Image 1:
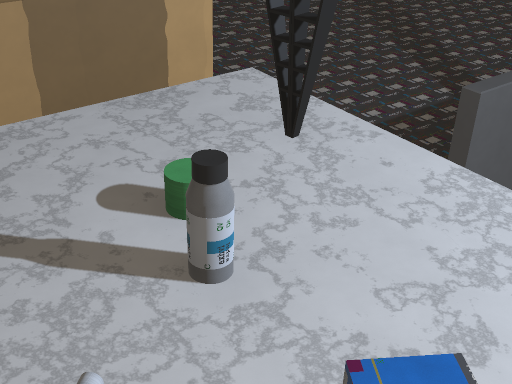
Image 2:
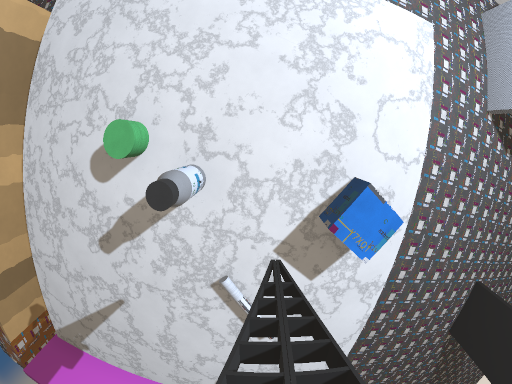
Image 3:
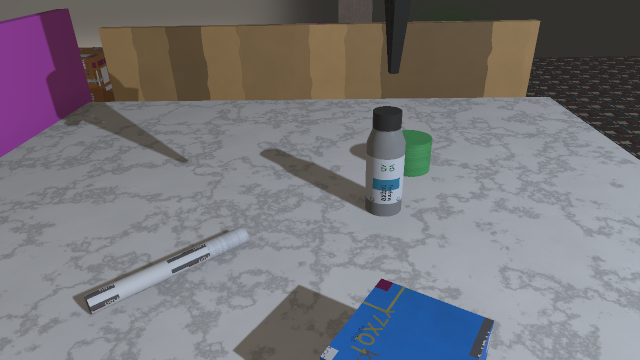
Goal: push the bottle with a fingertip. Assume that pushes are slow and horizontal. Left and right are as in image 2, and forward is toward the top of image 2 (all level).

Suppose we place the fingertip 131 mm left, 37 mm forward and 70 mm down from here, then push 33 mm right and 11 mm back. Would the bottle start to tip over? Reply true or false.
true

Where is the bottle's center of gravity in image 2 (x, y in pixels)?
(180, 185)
